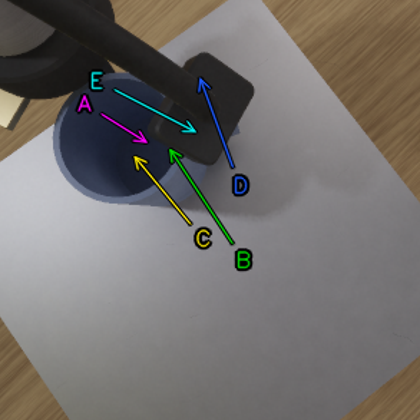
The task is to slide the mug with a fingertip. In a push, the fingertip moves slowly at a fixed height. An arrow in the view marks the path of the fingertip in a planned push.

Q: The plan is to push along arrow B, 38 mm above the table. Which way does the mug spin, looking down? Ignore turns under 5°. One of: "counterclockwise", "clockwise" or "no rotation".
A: counterclockwise
